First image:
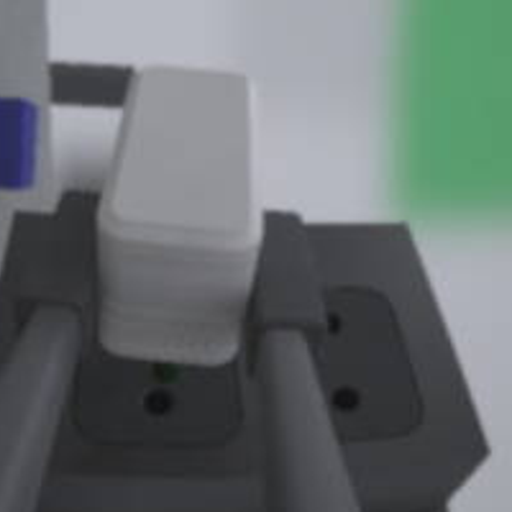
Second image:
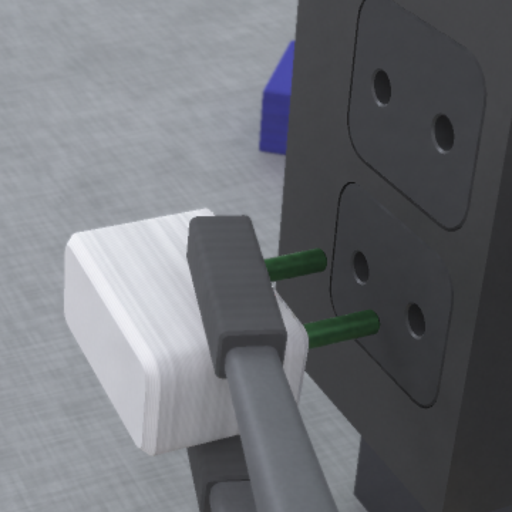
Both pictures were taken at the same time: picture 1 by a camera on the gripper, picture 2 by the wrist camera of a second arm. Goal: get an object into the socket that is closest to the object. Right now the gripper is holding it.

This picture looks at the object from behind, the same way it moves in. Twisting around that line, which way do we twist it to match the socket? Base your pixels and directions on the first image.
Counterclockwise.
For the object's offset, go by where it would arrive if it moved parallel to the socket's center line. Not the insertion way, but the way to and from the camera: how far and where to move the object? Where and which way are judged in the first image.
1.3 mm closer to the camera
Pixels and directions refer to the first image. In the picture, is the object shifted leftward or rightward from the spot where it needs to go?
It's shifted rightward.
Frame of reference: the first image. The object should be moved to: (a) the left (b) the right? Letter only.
a
